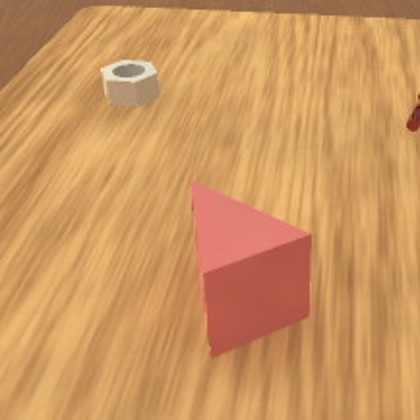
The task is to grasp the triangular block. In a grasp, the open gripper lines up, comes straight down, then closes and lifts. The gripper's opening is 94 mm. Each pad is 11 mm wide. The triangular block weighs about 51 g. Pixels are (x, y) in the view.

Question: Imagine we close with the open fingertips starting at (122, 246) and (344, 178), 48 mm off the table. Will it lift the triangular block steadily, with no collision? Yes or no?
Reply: No
